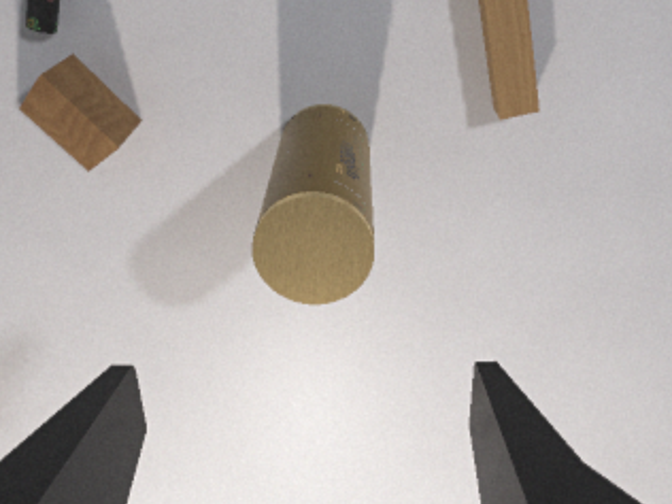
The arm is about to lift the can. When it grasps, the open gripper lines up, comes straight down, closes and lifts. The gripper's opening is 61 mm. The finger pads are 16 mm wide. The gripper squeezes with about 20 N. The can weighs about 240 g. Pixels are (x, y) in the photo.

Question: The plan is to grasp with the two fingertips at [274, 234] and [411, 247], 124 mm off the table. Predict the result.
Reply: A finger hits the can on the way in.
